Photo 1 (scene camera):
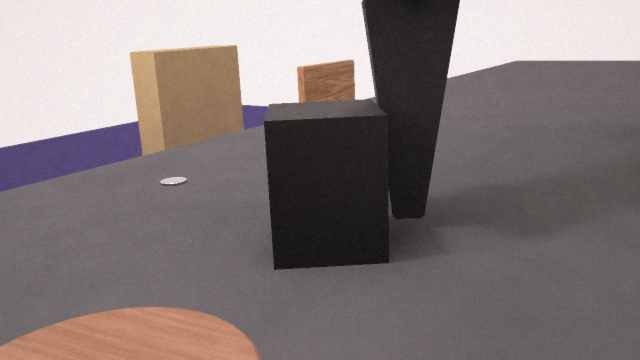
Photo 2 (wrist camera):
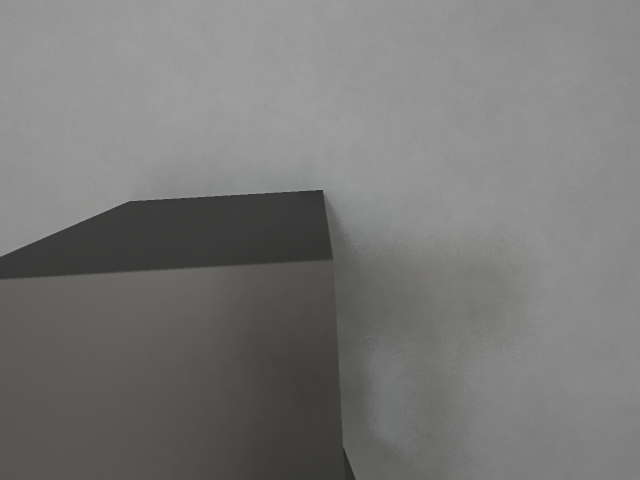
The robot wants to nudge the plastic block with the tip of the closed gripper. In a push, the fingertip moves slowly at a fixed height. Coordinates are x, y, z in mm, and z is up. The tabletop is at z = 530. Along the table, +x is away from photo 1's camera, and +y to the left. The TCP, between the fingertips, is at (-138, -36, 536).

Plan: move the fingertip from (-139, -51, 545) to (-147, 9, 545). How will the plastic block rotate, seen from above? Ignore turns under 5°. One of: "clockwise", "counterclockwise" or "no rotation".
counterclockwise
